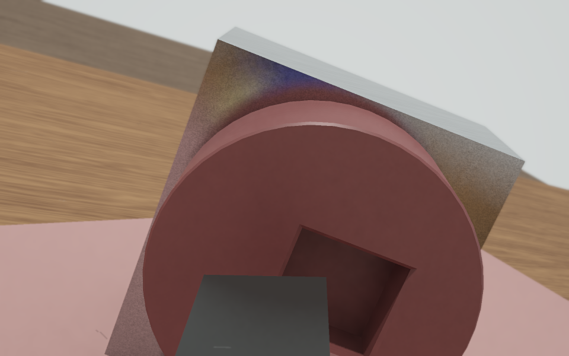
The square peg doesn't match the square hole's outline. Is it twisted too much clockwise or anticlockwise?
anticlockwise
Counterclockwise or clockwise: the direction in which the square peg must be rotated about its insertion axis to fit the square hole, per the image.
clockwise
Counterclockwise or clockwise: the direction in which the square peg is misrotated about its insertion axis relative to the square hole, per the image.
counterclockwise
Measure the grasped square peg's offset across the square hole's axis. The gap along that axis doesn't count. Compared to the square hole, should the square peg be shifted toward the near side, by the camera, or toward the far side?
Toward the far side, 4.0 mm.
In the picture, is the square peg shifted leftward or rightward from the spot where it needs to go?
It's shifted leftward.
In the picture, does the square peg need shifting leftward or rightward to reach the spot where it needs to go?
It needs shifting rightward.
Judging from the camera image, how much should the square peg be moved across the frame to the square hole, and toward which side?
15.0 mm toward the right
